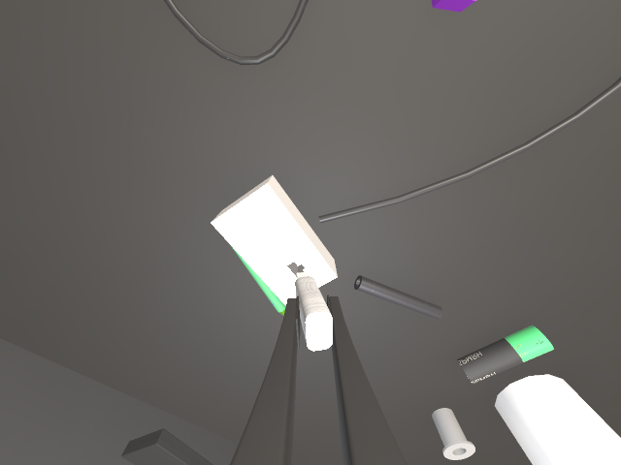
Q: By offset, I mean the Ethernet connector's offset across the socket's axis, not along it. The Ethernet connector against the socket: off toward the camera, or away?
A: away

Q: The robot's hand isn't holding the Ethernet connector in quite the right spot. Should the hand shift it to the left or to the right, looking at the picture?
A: It should shift it to the left.

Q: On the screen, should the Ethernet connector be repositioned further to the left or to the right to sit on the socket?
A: It should be repositioned further to the left.

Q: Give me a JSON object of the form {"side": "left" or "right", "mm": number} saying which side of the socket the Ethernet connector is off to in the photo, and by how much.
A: {"side": "right", "mm": 4}

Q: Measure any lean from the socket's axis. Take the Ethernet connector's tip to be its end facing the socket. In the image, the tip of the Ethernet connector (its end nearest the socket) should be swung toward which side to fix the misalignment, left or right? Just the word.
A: right

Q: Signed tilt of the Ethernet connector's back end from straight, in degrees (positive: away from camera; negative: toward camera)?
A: -14.2°

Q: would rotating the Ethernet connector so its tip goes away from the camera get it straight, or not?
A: no

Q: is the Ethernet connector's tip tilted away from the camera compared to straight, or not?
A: yes

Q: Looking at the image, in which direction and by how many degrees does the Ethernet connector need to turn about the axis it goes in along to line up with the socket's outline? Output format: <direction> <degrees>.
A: counterclockwise 31.8

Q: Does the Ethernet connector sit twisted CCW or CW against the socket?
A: It sits twisted 31.8° CW.
